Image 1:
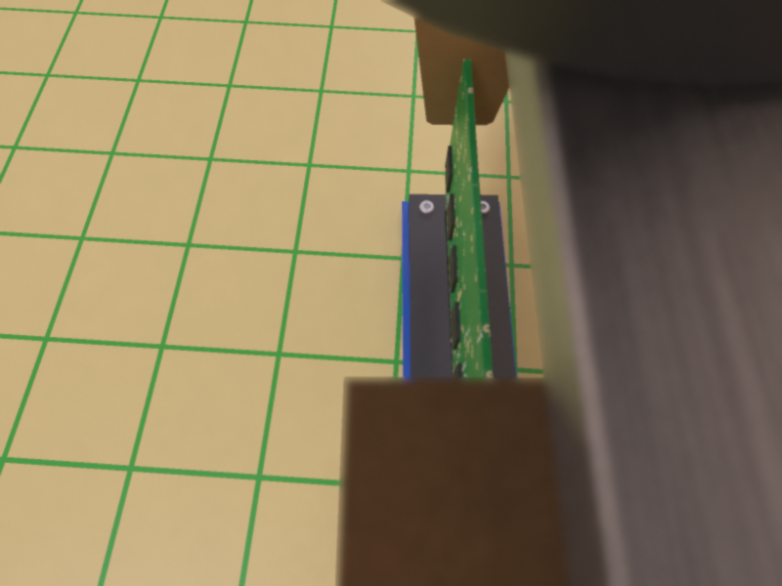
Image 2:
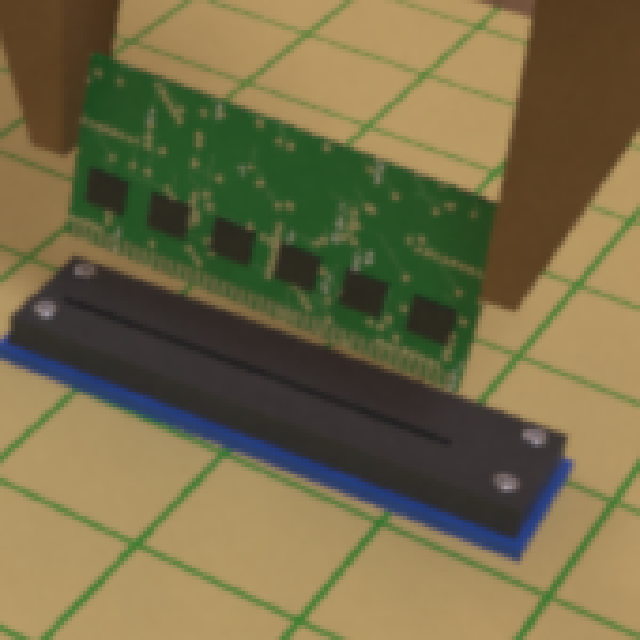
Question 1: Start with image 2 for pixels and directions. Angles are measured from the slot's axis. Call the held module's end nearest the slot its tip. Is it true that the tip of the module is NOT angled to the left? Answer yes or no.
no

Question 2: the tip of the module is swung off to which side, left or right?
left

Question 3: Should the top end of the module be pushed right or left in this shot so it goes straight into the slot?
Left.

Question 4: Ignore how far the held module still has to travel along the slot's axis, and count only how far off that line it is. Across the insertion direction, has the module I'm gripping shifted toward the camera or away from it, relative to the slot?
It has shifted toward the camera.

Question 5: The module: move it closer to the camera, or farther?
Farther

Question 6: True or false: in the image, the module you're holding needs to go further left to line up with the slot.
False

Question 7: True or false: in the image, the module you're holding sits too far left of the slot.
True
